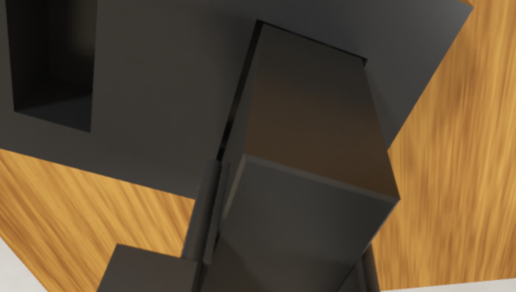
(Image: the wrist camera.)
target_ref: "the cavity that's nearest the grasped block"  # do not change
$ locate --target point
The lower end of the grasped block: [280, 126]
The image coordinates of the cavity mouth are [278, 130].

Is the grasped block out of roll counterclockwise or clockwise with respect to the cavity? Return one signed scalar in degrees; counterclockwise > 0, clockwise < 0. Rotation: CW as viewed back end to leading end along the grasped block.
0
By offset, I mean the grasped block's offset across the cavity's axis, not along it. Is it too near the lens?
Yes
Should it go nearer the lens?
No
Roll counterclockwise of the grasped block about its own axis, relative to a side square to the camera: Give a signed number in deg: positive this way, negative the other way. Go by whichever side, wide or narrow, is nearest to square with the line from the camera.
-16
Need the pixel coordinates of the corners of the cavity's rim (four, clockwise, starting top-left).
[256, 18], [368, 58], [294, 210], [207, 187]
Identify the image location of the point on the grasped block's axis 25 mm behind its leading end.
[278, 171]
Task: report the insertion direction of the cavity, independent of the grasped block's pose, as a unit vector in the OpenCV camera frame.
[0.01, -0.66, 0.75]
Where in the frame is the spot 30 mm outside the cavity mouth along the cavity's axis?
[275, 186]
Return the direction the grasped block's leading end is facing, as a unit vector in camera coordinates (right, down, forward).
[0.01, -0.66, 0.75]
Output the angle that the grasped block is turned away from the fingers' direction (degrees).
0
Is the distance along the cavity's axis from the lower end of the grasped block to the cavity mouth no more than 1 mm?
yes
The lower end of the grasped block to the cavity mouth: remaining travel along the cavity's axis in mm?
0.2 mm
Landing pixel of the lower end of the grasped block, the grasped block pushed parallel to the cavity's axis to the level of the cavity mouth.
[280, 125]
